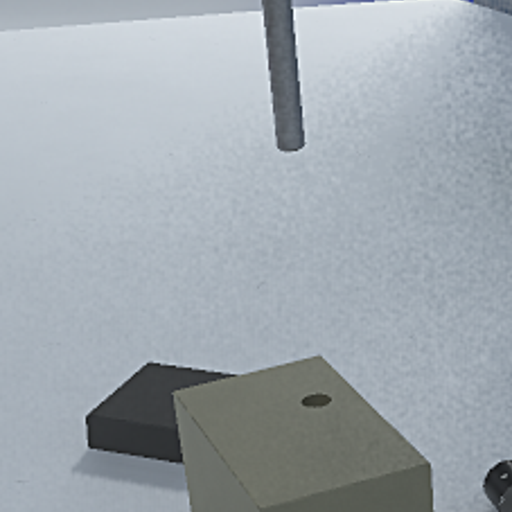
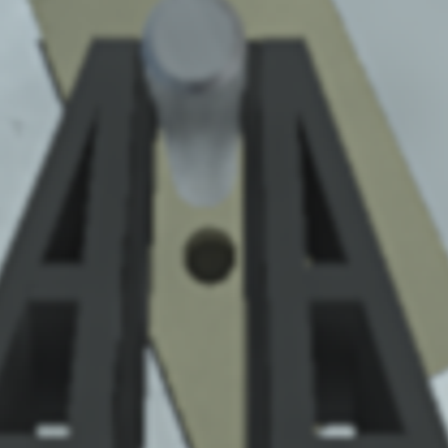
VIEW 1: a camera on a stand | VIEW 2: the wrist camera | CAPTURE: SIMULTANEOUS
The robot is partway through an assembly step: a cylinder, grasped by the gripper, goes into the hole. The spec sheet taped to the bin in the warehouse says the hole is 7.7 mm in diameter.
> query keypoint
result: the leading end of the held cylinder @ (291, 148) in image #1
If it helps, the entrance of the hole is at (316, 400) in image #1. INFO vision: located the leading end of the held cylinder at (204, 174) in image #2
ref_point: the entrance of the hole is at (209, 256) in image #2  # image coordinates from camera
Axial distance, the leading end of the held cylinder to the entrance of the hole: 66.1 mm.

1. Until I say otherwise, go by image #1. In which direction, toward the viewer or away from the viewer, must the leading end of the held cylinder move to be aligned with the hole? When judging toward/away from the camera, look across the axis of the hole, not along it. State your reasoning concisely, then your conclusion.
Tip at (291, 148), hole at (316, 400)
Gap along the axis ≈ 66.1 mm
Pushed straight in, it lands at (316, 407)
Its miss has a component of 6.3 px toward the viewer
Scale that way ≈ 1.78 px/mm
Offset = 6.3 / 1.78 = 3.5 mm
Answer: away
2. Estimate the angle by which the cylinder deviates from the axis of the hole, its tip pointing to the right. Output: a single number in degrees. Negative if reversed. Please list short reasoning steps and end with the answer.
Tip at (291, 148)
30 mm back along its center line: (278, 13)
If it were straight, that would be at (278, 13)
The difference has a component of 0.0 px to the right
At about 4.6 px/mm, that's 0.0 / 4.6 = 0.0 mm
Its tail end leans asin(0.0 / 30) = 0° that way
Answer: 0
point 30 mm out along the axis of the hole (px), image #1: (305, 290)
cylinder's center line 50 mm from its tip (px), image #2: (198, 98)
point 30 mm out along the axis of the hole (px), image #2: (208, 239)
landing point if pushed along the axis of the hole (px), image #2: (208, 228)
